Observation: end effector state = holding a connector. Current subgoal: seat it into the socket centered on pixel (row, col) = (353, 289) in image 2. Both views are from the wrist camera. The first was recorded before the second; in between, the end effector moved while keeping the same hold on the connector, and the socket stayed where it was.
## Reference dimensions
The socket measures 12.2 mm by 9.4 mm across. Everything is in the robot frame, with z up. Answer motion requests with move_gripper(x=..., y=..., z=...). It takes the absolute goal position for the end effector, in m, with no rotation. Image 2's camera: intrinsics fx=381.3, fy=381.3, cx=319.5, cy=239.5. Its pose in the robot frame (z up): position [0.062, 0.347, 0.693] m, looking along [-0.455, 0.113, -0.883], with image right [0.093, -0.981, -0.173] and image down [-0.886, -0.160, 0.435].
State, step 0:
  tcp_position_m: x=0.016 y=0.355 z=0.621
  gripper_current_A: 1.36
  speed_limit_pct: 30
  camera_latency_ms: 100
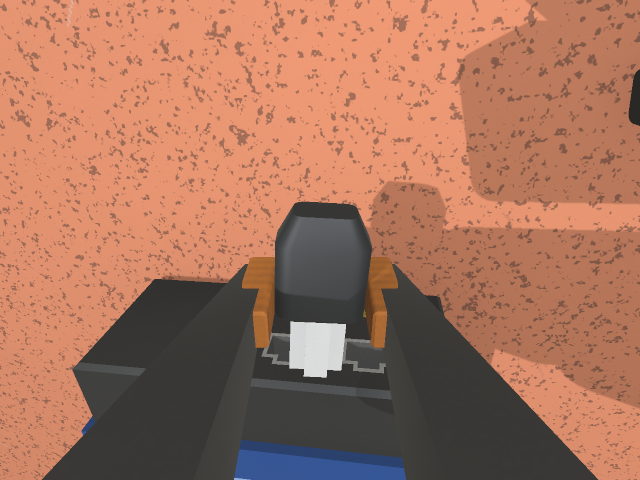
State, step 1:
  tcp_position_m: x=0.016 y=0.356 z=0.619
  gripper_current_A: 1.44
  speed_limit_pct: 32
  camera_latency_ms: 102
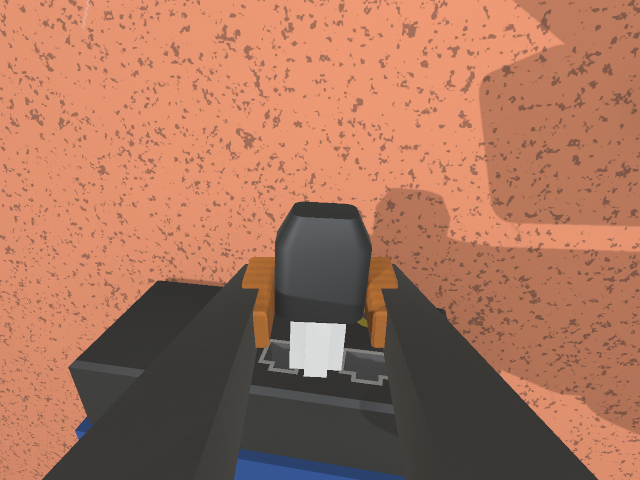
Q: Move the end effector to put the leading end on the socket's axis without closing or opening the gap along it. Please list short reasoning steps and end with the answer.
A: Now at x=0.016 y=0.356 z=0.619
Move by x=-0.001 y=0.009 z=-0.010
x: 0.016 - 0.001 = 0.015
y: 0.356 + 0.009 = 0.365
z: 0.619 - 0.010 = 0.609
Answer: move_gripper(x=0.015, y=0.365, z=0.609)
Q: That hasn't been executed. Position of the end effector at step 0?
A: x=0.016 y=0.355 z=0.621
